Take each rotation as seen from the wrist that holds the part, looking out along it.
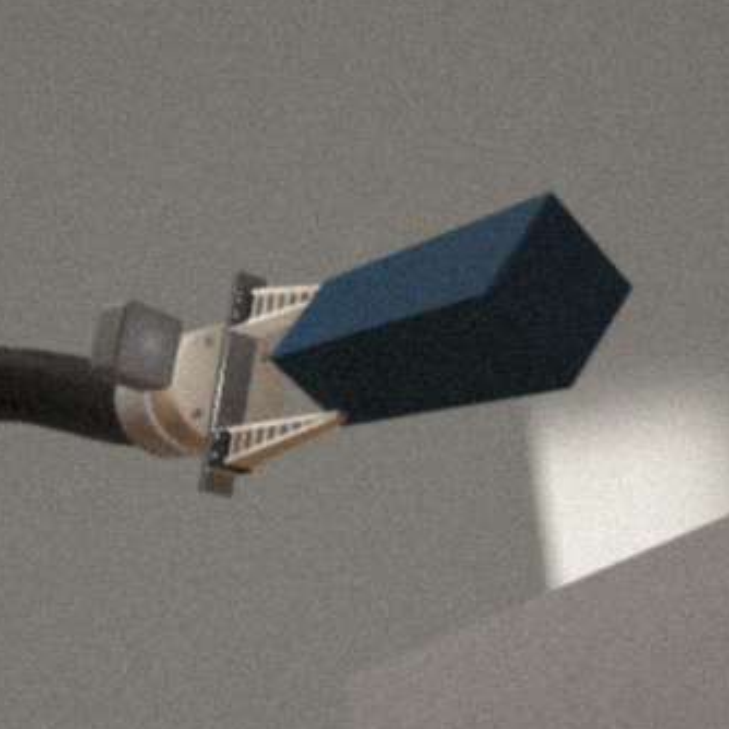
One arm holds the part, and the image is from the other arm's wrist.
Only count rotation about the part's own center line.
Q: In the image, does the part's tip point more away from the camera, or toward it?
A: Toward
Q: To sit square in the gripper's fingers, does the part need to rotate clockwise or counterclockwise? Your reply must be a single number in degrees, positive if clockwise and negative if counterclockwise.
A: 26.9
